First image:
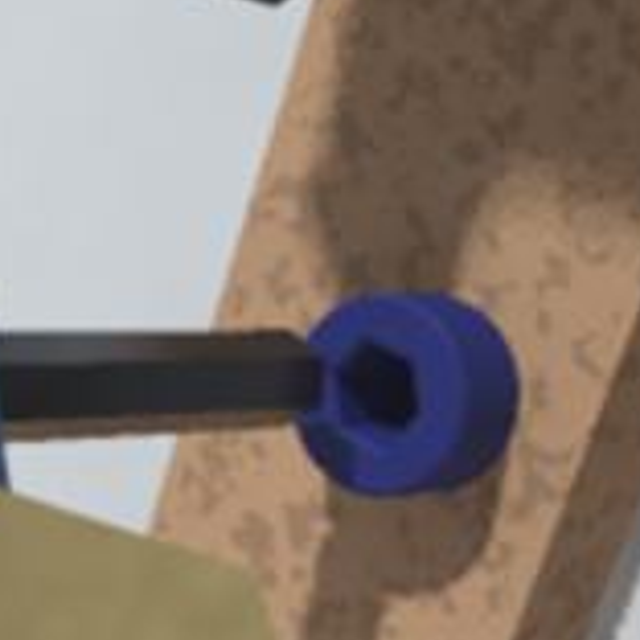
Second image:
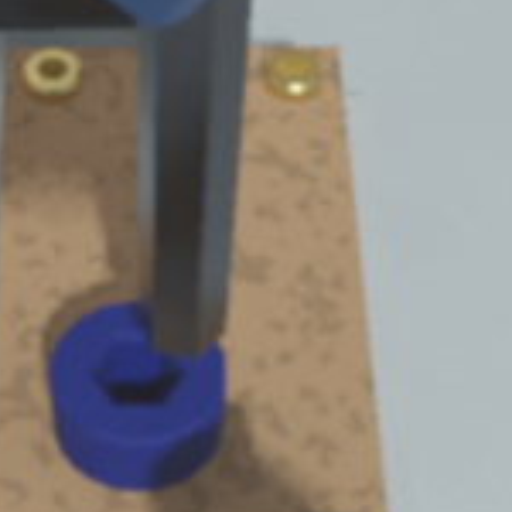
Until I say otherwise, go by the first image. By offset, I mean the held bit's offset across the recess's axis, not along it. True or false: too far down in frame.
False

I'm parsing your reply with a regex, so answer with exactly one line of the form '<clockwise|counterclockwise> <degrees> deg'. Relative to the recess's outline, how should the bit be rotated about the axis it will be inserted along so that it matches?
counterclockwise 13 deg

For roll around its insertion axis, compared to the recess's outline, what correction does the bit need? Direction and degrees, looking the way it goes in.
Counterclockwise 13°

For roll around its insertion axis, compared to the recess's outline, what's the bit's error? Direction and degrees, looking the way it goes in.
Clockwise 13°

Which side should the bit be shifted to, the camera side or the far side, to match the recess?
The camera side, 3.5 mm.

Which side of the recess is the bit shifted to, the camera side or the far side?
The far side, 3.5 mm.
